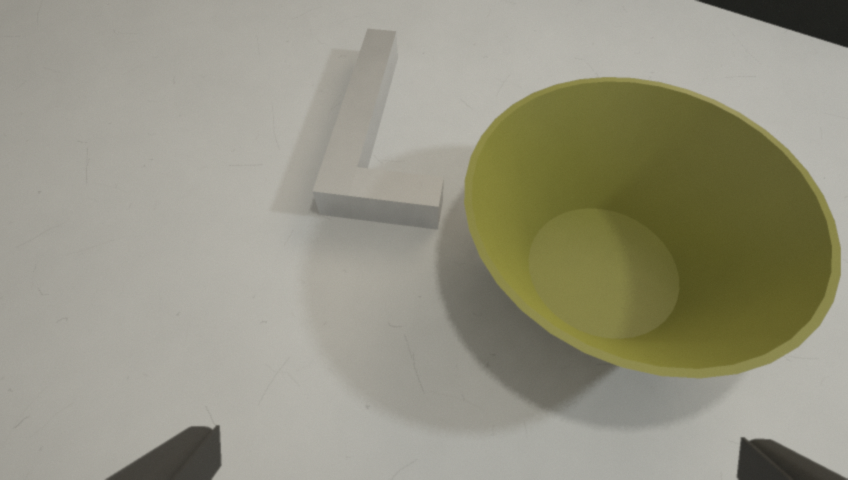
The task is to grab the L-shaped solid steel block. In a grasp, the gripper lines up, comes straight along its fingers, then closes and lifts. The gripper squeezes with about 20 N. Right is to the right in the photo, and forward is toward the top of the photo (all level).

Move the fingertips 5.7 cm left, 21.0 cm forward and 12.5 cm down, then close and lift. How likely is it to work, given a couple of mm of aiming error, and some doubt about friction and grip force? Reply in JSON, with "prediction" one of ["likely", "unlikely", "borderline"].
{"prediction": "likely"}
